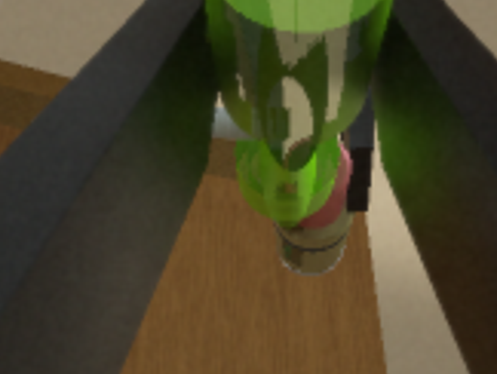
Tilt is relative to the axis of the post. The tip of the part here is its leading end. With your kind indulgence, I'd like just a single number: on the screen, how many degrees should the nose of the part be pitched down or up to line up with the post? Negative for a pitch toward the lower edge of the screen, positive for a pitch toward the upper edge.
+2.1°

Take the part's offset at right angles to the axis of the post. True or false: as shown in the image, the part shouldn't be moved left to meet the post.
True

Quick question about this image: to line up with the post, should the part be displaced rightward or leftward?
It should be displaced rightward.

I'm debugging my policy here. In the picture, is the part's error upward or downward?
Downward

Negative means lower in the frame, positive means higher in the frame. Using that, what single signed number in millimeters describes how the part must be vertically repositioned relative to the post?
+2.1 mm
